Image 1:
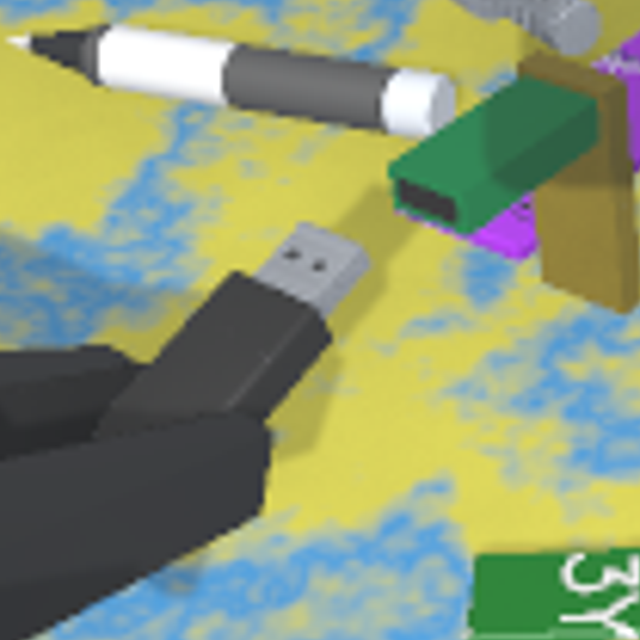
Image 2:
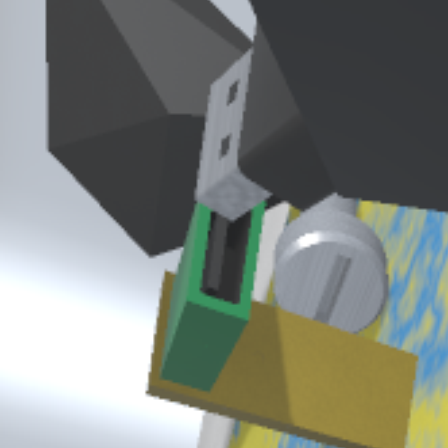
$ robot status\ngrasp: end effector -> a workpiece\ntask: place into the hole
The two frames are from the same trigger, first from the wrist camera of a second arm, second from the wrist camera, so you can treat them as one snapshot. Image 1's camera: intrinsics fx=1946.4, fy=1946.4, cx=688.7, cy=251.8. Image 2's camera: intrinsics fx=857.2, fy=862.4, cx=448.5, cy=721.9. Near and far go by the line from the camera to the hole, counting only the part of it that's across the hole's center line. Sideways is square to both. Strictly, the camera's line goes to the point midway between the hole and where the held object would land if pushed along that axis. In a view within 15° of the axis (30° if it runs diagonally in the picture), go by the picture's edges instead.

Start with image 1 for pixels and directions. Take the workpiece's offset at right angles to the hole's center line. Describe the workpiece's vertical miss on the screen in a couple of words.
Too far up
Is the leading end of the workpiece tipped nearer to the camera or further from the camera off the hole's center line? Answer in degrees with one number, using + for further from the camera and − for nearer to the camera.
-12
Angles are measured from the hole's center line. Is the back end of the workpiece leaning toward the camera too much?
No
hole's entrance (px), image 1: [427, 201]
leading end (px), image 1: [337, 241]
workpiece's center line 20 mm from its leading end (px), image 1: [247, 345]
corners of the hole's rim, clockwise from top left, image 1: [394, 175], [456, 199], [460, 227], [399, 202]
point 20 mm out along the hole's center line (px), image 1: [332, 267]
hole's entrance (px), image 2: [226, 250]
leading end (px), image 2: [221, 154]
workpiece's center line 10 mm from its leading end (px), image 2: [271, 114]
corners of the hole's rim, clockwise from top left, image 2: [213, 193], [253, 208], [239, 305], [199, 292]
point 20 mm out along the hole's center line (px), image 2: [260, 166]
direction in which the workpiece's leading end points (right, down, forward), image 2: [-0.68, -0.10, 0.73]
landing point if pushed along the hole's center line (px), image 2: [196, 235]
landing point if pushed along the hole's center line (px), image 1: [426, 180]
